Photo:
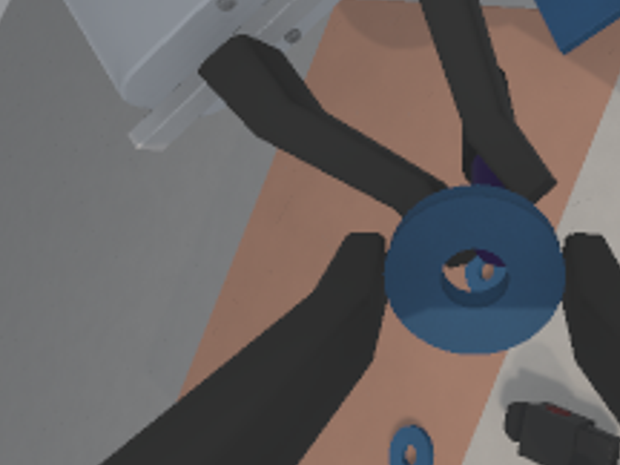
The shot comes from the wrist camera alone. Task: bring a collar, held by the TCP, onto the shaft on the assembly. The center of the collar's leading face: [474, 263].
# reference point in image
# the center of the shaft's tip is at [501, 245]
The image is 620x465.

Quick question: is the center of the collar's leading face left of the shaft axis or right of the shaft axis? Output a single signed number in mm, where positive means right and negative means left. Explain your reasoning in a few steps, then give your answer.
Leading end at [474, 263], shaft at [501, 245]
Gap along the axis ≈ 3.1 mm
Pushed straight on, it lands at [474, 254]
Its miss has a component of 27.0 px left
Scale that way ≈ 4.79 px/mm
Offset = 27.0 / 4.79 = 5.6 mm
=> -5.6
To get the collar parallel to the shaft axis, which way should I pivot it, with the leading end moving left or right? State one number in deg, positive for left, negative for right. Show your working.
Leading end at [474, 263]
10 mm back along its center line: [474, 292]
If it were straight, that would be at [475, 293]
The difference has a component of 0.8 px left
At about 5.31 px/mm, that's 0.8 / 5.31 = 0.2 mm
Its tail end leans asin(0.2 / 10) = 1° that way, so its leading end points right
=> +1
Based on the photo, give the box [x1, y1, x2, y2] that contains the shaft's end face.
[478, 225, 523, 265]
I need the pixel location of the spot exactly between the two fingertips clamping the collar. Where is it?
[474, 269]
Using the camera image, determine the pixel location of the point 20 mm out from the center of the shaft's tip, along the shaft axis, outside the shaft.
[507, 306]
